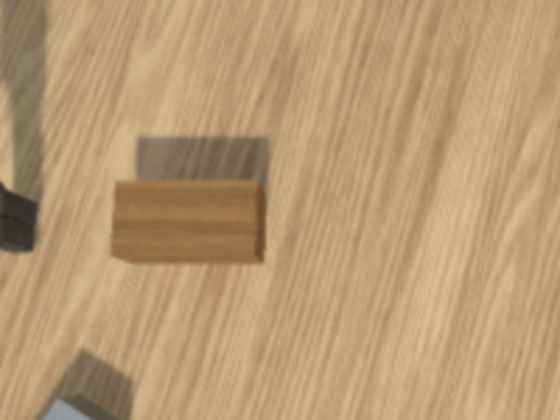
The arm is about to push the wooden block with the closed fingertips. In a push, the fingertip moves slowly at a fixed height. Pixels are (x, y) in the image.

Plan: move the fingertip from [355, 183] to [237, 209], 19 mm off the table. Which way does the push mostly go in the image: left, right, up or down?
left

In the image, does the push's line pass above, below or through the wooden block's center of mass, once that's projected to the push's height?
Through it

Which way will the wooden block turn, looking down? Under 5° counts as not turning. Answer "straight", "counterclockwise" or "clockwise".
straight
